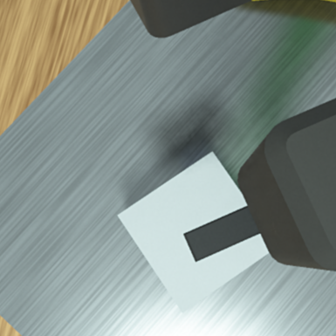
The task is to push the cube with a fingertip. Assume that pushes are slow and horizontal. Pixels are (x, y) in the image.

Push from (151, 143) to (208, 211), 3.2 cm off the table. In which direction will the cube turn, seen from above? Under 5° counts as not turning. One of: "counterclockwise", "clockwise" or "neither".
clockwise
